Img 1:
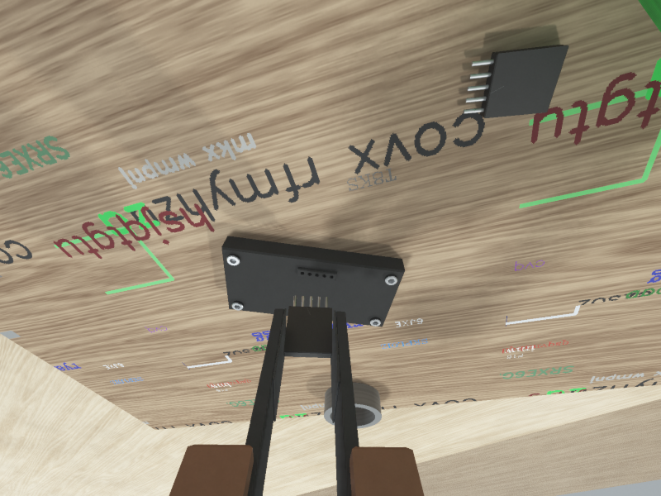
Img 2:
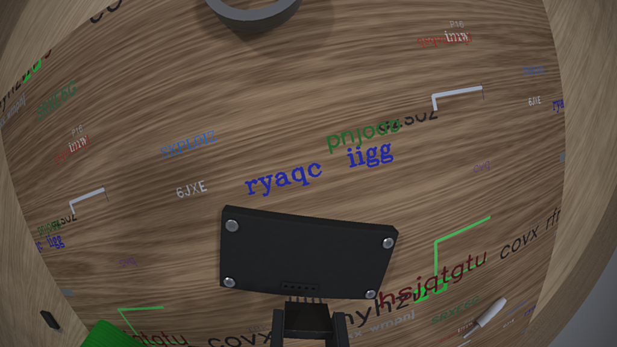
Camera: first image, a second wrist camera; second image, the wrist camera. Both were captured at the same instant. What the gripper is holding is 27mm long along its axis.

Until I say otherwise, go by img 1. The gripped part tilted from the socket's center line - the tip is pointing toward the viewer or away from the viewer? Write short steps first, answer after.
If it were straight, the gripped part would be seen about 48° from end-on
It's seen about 56° from end-on
Its rear end leans 56 - 48 = 8° away from the viewer, so its tip points toward the viewer
Final answer: Toward
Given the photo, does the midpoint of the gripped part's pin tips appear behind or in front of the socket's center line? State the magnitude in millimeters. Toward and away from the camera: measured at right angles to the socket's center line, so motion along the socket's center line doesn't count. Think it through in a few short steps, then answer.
Img 1: tip at (311, 297), socket at (316, 275)
Img 2: tip at (305, 298), socket at (299, 288)
Let g be the gap along the axis, d the offset away from img 1's camera, and s the offset to the right in img 1
s ≈ -1.6 mm
In img 1 it looks 10.0 mm out along the axis: 0.69 g + 0.72 d + 0.01 s = 10.0
In img 2 it looks 5.2 mm out along the axis: 0.63 g - 0.76 d - 0.16 s = 5.2
Solving: g = 11.4 mm, d = 3.0 mm
Final answer: 3.0 mm behind
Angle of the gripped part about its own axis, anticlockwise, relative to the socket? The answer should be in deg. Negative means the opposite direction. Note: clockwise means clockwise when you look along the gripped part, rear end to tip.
3
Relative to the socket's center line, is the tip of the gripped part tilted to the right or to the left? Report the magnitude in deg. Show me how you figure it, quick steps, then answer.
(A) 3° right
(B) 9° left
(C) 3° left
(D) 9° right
Tip at (311, 297)
20 mm back along its center line: (308, 338)
If it were straight, that would be at (306, 334)
The difference has a component of 2.6 px to the right
At about 2.51 px/mm, that's 2.6 / 2.51 = 1.0 mm
Its rear end leans asin(1.0 / 20) = 3° that way, so its tip points to the left
Final answer: C
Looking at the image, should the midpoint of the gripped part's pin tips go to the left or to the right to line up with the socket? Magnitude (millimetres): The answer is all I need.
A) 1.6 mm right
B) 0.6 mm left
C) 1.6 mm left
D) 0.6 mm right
A
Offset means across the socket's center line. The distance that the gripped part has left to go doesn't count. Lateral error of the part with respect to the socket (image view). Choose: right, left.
Left
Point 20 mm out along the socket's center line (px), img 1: (313, 308)
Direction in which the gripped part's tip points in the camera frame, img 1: [0.00, -0.72, 0.69]
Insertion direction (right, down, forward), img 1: [0.03, -0.62, 0.79]
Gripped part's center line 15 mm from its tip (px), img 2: (306, 317)
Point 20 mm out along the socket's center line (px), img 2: (302, 315)
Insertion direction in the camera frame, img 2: [-0.09, -0.23, 0.97]
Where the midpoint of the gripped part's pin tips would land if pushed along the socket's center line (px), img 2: (303, 283)
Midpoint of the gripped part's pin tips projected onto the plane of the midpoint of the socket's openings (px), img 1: (313, 279)
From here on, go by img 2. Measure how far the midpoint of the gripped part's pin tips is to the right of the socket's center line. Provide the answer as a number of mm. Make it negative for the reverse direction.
2.1
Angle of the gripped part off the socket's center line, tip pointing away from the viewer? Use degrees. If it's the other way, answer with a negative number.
8
